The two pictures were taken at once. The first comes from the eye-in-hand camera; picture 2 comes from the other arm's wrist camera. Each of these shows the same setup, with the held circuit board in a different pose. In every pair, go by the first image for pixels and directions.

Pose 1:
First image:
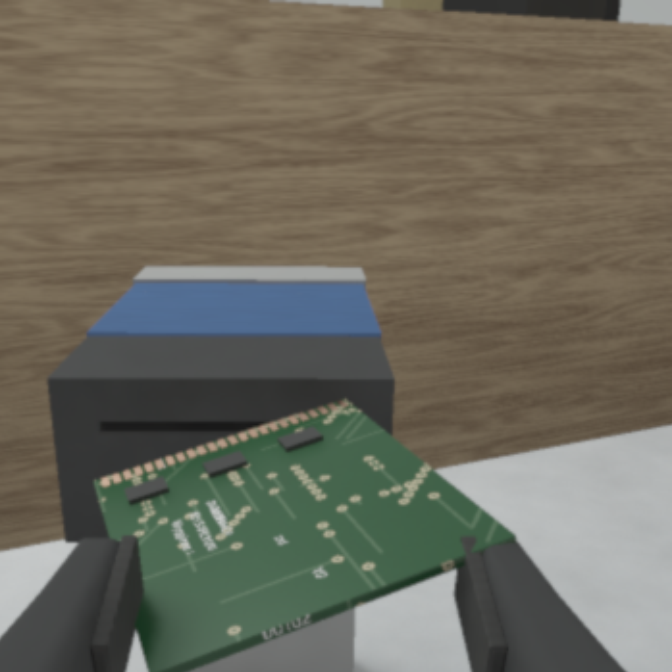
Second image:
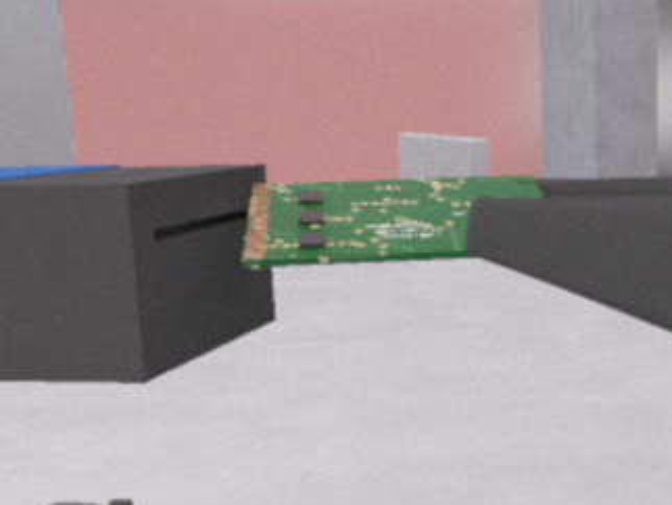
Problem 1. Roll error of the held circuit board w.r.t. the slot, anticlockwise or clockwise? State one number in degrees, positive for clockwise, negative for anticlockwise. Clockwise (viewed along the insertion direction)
-12.6
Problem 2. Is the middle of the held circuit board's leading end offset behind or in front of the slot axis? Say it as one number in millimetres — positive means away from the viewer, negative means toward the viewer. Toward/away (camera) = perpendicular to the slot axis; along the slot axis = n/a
0
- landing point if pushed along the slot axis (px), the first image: (227, 428)
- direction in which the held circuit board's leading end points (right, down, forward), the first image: [-0.32, -0.36, 0.88]
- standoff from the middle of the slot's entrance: 8 mm

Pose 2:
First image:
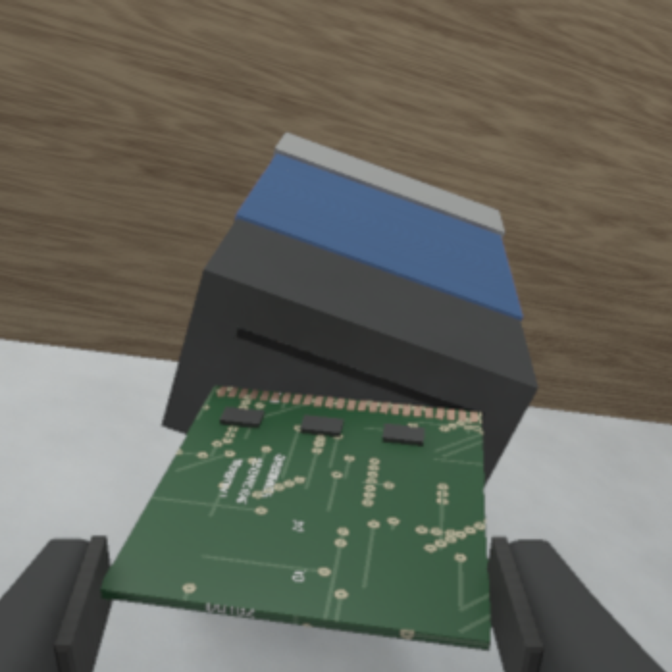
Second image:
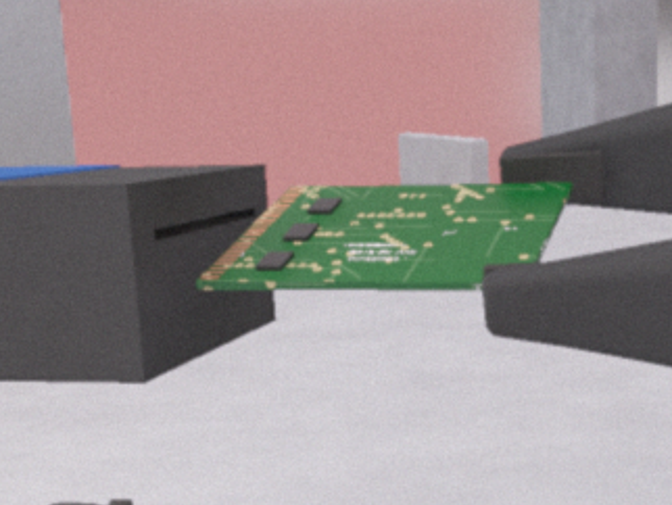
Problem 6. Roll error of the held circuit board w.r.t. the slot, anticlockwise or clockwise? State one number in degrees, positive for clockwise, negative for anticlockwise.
-16.2
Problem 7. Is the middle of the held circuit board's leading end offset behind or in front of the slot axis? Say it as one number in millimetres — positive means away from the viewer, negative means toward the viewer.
2
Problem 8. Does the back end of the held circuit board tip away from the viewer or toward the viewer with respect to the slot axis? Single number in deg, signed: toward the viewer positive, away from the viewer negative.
0.6
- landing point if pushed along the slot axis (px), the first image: (348, 383)
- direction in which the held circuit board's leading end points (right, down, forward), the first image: [0.16, -0.50, 0.85]
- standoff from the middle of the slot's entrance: 8 mm

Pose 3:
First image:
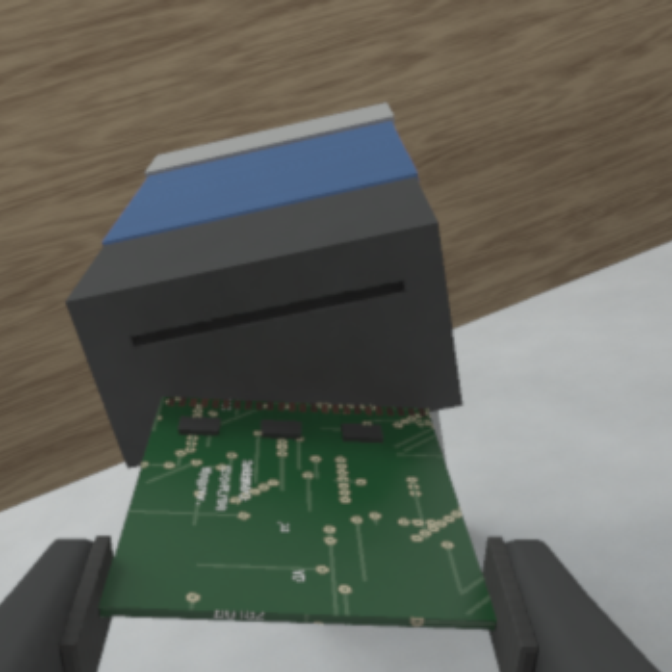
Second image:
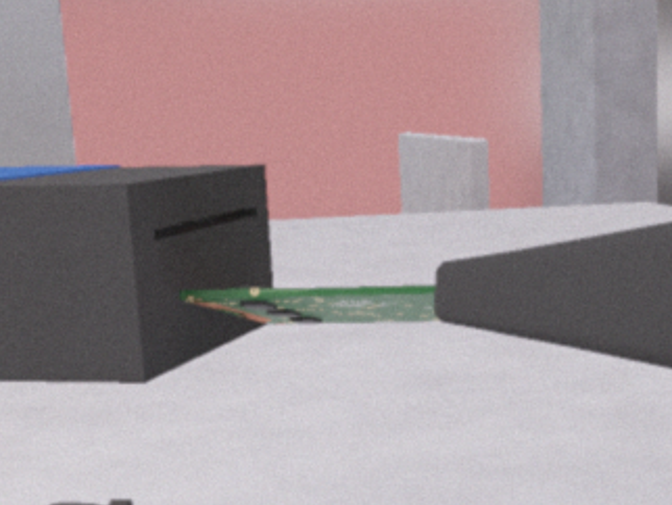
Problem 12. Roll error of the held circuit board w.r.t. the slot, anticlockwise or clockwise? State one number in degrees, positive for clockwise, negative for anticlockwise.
15.4
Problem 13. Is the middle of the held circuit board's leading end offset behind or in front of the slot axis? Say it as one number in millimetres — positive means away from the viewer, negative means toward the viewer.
17
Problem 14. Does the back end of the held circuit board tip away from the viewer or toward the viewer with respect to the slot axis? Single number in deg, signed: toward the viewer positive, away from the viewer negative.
1.4
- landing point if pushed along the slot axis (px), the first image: (295, 401)
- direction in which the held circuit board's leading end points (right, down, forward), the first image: [-0.01, -0.49, 0.87]
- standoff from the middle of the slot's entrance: 2 mm
